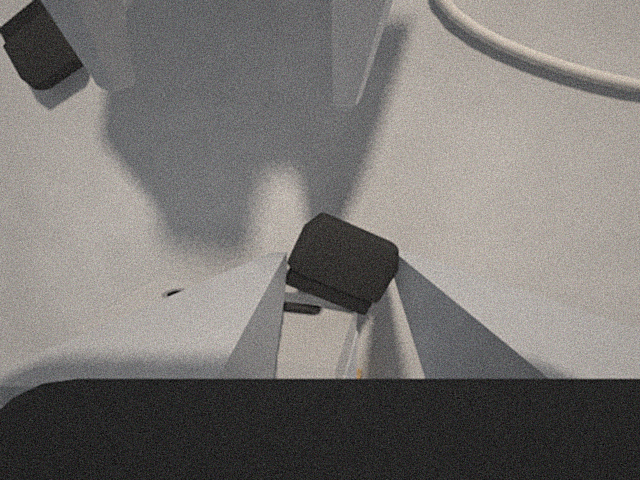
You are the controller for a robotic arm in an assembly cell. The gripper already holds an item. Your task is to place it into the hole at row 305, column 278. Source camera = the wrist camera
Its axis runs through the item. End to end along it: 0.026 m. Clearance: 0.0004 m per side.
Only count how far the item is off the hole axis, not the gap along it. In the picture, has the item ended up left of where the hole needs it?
No
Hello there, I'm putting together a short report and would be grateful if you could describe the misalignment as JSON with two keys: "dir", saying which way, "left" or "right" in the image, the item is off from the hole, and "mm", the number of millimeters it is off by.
{"dir": "right", "mm": 17}
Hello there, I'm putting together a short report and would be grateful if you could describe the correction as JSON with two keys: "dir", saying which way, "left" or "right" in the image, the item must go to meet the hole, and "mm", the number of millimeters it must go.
{"dir": "left", "mm": 17}
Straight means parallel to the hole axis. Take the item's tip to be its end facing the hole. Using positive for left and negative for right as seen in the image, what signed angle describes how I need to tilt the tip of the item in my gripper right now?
-24°
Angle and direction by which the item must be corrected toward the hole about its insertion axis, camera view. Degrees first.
14° clockwise
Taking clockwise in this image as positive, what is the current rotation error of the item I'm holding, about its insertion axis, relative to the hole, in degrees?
-14°
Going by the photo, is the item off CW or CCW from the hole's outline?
It's off 14° CCW.
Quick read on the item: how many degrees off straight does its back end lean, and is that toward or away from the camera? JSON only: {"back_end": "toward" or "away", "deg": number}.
{"back_end": "toward", "deg": 8}
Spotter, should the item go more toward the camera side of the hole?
No
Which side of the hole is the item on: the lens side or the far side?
the lens side
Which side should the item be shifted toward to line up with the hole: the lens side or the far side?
the far side
